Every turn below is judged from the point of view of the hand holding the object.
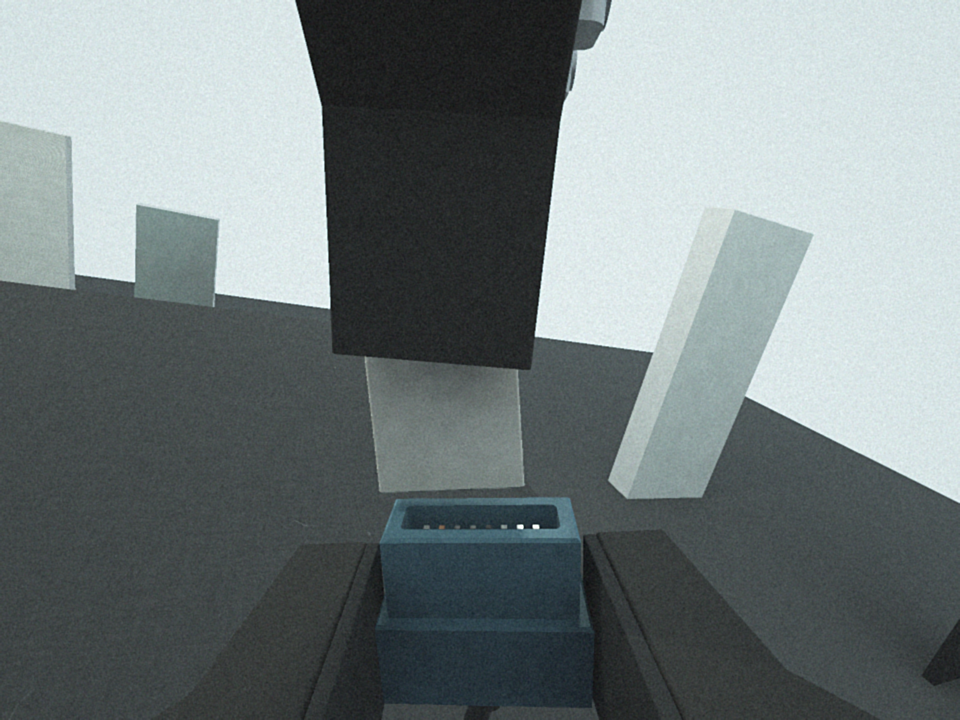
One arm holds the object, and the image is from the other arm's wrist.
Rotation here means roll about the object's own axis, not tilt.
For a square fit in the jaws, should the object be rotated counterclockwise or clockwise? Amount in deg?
0 degrees
